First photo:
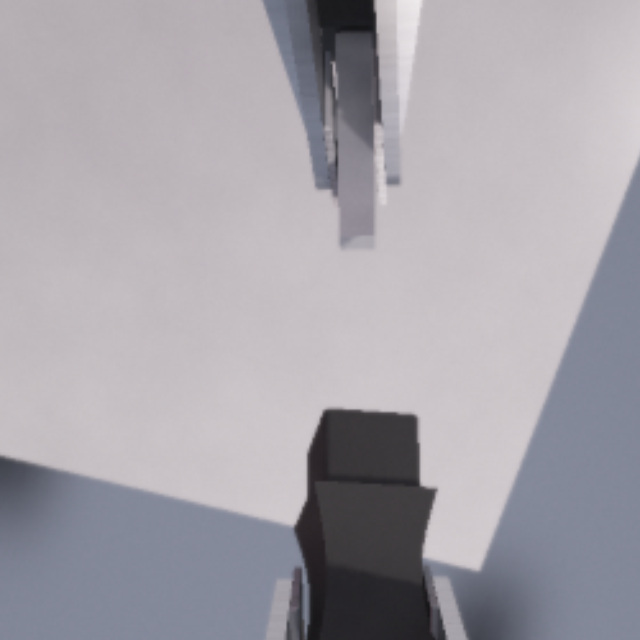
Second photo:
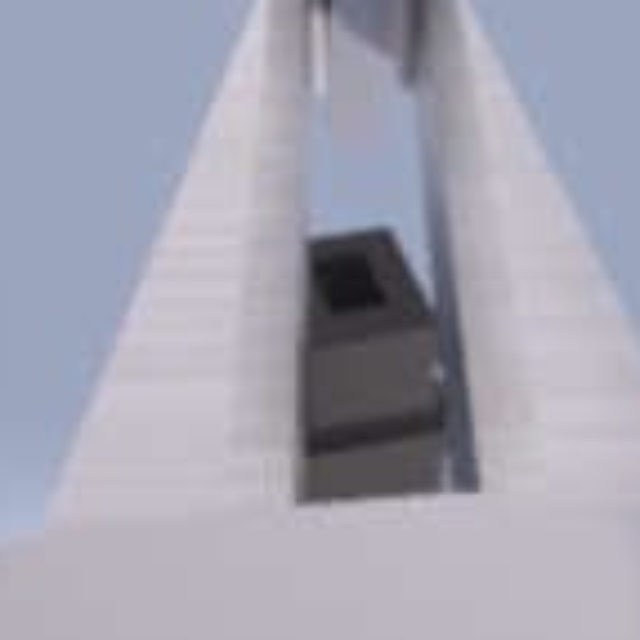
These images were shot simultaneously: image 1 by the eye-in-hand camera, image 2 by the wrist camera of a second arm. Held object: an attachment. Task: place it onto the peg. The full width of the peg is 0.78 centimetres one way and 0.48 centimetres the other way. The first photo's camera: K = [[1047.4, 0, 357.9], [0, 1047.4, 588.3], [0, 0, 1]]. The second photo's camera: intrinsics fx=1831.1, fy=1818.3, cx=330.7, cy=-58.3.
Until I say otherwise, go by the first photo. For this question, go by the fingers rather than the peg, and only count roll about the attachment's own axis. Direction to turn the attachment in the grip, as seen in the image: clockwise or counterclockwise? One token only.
counterclockwise
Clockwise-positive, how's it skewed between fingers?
+11°
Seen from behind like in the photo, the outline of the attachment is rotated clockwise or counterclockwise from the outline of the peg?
clockwise
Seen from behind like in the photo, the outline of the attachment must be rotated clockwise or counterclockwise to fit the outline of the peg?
counterclockwise
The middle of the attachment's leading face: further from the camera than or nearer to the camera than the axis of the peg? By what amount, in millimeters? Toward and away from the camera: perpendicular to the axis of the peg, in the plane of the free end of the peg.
nearer, 0.2 mm
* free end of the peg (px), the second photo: [354, 107]
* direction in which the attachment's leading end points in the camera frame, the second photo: [-0.01, -0.89, -0.45]
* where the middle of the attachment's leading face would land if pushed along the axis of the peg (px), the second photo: [354, 109]
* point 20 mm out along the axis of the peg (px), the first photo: [359, 391]
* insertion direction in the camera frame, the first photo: [-0.02, -1.00, -0.09]
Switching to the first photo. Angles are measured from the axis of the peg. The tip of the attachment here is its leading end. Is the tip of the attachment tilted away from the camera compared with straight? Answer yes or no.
yes
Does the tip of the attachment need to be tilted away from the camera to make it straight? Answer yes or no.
no
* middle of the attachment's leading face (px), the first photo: [360, 434]
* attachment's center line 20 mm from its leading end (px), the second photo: [348, 450]
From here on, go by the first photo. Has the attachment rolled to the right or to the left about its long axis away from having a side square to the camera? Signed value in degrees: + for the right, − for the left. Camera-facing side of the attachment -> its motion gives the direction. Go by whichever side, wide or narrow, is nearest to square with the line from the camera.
12
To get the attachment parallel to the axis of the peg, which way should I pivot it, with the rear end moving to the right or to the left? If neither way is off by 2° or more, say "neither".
neither
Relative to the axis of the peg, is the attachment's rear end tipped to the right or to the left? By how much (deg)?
0°
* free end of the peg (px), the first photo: [357, 243]
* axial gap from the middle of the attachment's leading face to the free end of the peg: 25.8 mm
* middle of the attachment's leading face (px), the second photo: [347, 282]
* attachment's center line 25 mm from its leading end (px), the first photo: [363, 609]
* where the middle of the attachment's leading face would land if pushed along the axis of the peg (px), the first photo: [357, 242]
